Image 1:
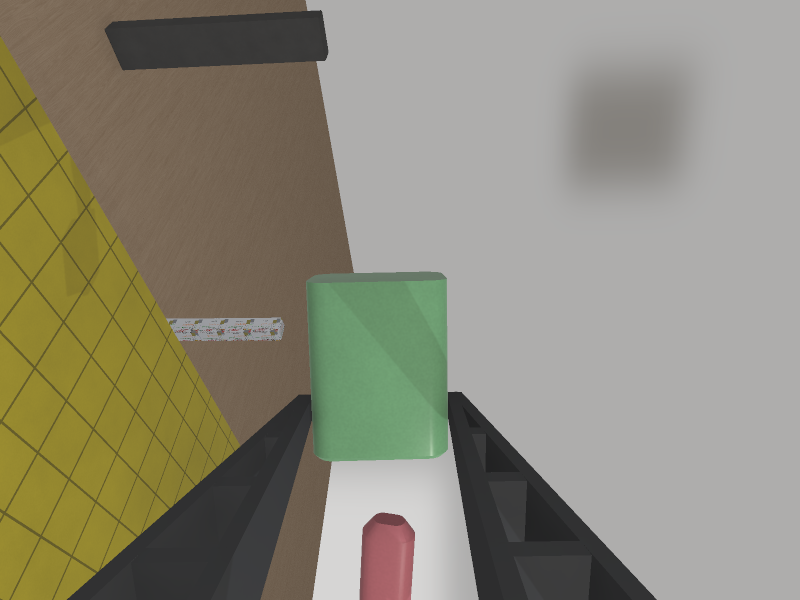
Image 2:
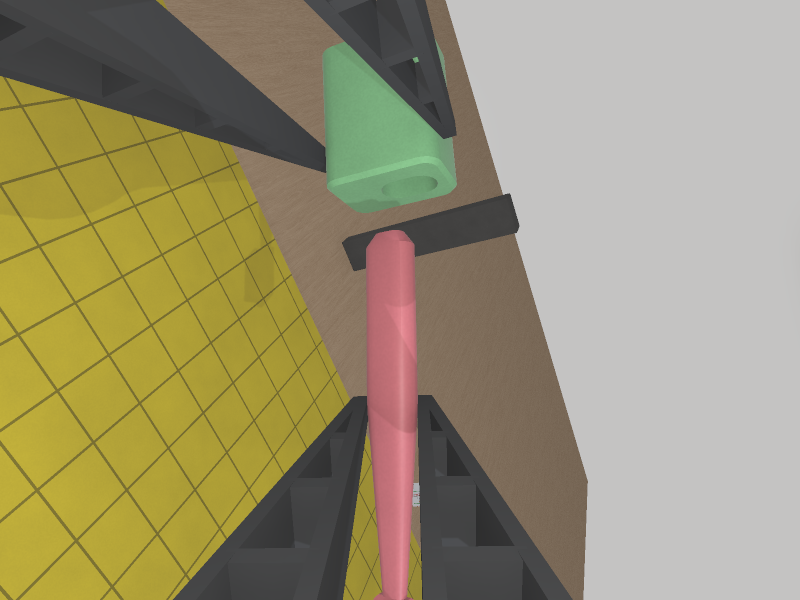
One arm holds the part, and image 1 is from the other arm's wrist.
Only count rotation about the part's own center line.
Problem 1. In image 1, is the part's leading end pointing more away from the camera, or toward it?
Toward
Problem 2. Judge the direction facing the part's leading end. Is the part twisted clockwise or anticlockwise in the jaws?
Clockwise
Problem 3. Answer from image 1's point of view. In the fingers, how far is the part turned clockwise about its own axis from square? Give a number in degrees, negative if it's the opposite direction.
31
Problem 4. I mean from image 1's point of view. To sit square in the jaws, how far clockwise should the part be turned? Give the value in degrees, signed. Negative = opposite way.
-31
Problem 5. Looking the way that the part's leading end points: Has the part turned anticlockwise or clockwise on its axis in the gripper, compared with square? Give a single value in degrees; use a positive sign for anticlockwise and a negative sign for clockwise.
31
